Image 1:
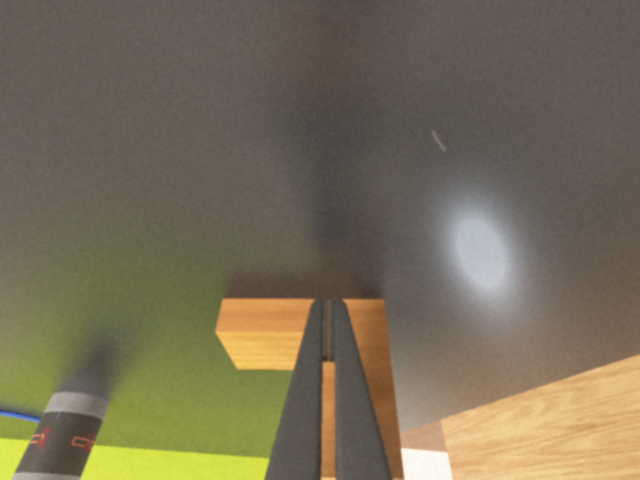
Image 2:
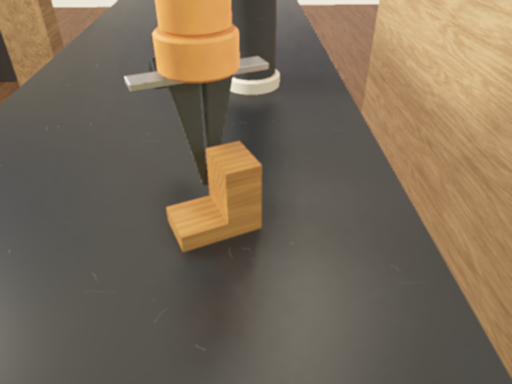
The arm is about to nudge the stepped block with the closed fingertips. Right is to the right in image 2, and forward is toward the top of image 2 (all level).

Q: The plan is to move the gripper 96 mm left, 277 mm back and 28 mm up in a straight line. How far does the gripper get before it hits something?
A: About 27 mm
